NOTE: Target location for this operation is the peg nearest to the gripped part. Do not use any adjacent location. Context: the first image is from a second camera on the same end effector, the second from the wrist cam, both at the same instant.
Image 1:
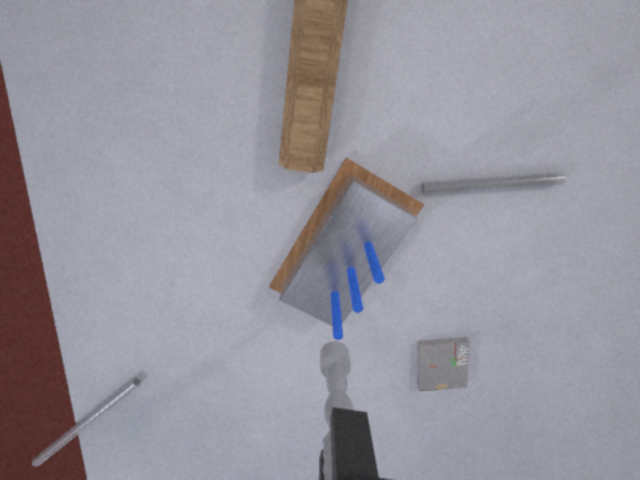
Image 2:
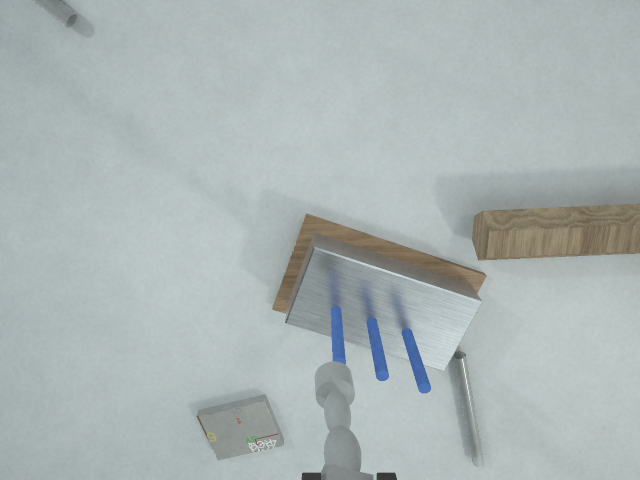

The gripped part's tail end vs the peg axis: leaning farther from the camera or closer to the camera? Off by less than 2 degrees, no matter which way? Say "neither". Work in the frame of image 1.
Closer
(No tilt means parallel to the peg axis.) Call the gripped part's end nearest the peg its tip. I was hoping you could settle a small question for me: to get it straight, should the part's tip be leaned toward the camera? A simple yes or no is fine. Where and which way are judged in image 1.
Yes
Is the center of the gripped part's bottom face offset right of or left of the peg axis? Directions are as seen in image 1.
Left
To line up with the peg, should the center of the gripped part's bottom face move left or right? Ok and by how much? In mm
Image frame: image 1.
2 mm right
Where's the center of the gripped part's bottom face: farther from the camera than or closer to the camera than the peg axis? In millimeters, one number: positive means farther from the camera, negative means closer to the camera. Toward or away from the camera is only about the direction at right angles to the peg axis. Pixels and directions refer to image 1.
2
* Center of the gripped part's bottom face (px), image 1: (334, 353)
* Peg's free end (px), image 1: (338, 335)
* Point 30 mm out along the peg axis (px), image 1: (341, 376)
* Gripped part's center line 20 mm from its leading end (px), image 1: (336, 380)
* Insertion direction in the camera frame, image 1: [0.00, -0.37, 0.93]
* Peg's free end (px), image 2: (339, 363)
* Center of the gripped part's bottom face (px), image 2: (333, 376)
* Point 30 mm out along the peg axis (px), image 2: (342, 415)
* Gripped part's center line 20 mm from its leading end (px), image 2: (337, 412)
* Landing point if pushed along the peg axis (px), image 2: (332, 359)
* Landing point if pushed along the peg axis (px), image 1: (333, 339)
